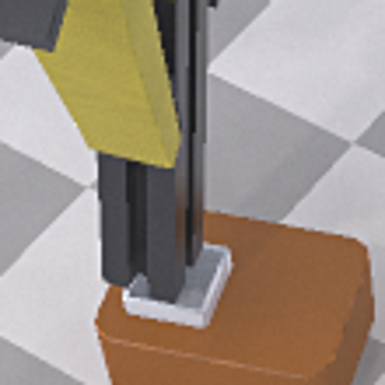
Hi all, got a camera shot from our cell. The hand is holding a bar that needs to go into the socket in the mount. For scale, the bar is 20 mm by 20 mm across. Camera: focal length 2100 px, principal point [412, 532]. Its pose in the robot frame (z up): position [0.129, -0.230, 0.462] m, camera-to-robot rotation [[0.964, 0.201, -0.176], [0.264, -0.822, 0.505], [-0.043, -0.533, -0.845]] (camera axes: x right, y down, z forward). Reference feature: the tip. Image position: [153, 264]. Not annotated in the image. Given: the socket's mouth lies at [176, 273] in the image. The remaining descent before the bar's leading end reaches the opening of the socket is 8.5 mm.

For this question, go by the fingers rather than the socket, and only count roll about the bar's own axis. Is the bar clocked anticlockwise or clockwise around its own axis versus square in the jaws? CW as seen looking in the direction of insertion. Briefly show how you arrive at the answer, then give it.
Across its tip, its midline runs from [117, 252] to [189, 276]
Square in the fingers, that would run from [116, 255] to [190, 273]
So it's rolled about 6° clockwise
Answer: clockwise
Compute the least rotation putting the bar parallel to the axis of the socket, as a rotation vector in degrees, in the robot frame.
[-1, -9, 0]
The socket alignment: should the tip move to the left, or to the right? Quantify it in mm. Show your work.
Tip at [153, 264], socket at [176, 273]
Gap along the axis ≈ 8.5 mm
Pushed straight in, it lands at [157, 284]
Its miss has a component of 20.4 px to the left
Scale that way ≈ 3.8 px/mm
Offset = 20.4 / 3.8 = 5.4 mm
Answer: 5.4 mm right
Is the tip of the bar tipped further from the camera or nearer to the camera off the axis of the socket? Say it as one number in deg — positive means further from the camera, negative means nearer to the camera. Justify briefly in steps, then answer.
If it were straight, the bar would be seen about 41° from end-on
It's seen about 36° from end-on
Its tail end leans 41 - 36 = 5° nearer to the camera, so its tip points further from the camera
Answer: 5
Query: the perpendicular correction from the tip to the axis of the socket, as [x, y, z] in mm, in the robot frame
[3.5, 4.8, 0.0]
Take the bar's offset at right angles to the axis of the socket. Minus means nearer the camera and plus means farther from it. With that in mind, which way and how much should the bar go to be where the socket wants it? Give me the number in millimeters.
+2.5 mm
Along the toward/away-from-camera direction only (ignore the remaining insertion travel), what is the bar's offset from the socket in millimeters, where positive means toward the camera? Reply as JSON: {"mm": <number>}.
{"mm": 2.5}
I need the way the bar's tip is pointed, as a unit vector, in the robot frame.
[-0.15, 0.01, -0.99]
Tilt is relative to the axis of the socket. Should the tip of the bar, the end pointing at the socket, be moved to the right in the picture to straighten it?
Yes
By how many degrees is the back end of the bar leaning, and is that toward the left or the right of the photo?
7°, toward the right.
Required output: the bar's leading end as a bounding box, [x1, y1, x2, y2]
[102, 223, 203, 305]
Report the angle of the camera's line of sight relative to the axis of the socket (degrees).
40
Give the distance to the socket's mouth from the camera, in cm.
56.4 cm
